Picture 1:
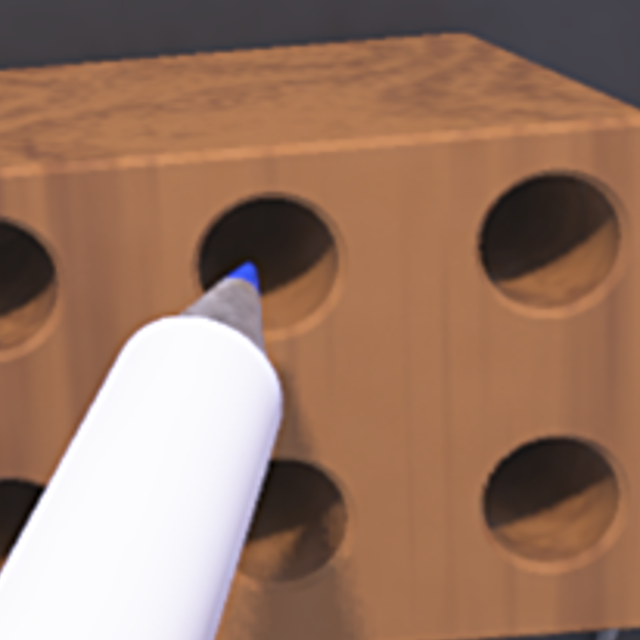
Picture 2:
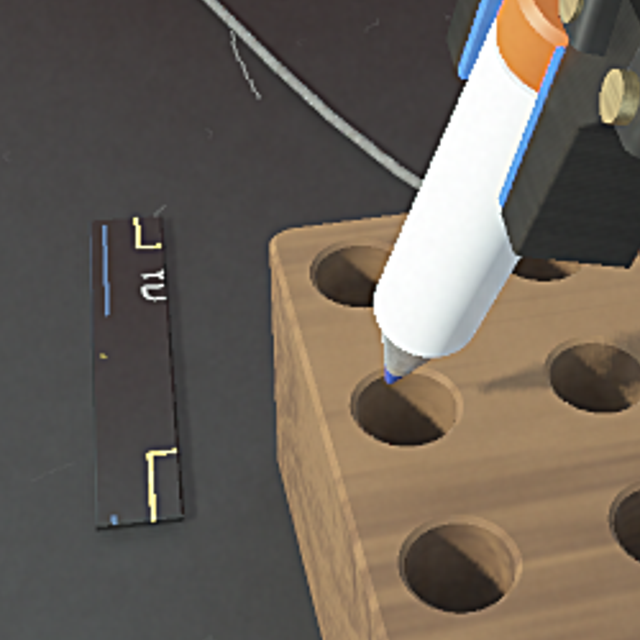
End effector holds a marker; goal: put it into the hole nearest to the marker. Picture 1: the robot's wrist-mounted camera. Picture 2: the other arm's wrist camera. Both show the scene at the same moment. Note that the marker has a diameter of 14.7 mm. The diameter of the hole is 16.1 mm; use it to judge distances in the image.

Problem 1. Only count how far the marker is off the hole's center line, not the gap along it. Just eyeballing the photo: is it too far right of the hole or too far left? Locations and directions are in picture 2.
It's too far left.
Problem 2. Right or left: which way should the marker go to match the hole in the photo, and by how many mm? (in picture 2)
Right, 2.7 mm
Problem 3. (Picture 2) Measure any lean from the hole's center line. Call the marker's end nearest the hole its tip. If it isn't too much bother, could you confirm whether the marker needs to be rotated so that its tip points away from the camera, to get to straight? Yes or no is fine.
No
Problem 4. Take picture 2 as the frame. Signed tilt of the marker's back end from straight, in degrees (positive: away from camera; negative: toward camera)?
-21°
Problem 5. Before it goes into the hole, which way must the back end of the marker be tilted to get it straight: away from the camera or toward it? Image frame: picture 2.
The back end must be tilted 21° away from the camera.
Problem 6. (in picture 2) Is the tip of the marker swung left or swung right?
It's swung left.
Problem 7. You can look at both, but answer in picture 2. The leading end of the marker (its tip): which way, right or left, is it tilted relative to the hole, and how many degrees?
Left, 11°
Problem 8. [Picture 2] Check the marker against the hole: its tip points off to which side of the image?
Left
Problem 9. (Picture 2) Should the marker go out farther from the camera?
Yes
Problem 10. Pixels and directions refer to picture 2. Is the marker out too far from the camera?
No
